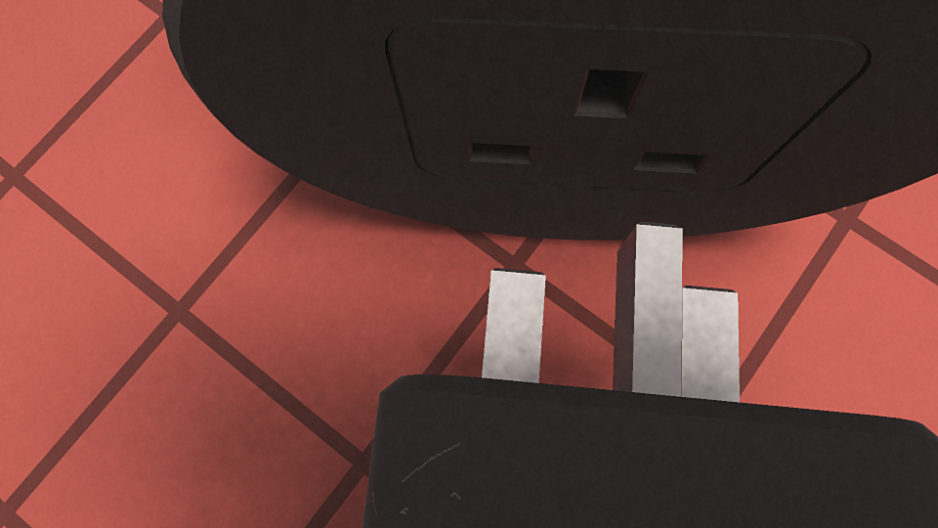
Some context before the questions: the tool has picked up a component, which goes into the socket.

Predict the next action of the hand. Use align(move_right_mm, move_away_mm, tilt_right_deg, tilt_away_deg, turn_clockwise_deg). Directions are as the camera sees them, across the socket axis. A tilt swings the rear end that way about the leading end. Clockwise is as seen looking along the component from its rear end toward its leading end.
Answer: align(-3.7, 3.3, 1, 3, -1)
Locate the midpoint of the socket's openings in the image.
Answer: (597, 126)
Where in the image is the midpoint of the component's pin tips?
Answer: (629, 258)
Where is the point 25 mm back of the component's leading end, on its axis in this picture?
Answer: (621, 512)
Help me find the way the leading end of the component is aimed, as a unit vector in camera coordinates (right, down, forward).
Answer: [0.09, -0.96, 0.28]
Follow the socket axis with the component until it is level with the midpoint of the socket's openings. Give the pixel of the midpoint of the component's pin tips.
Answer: (630, 112)
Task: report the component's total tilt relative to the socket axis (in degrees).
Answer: 3°
